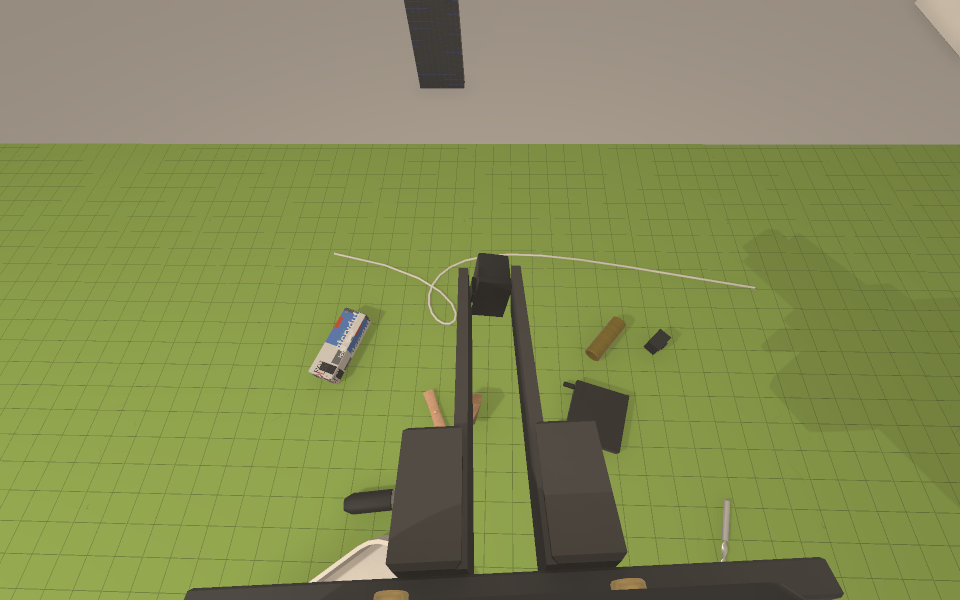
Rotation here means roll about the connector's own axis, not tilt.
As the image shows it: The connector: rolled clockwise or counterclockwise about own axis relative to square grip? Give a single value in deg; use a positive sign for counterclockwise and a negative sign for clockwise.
-12
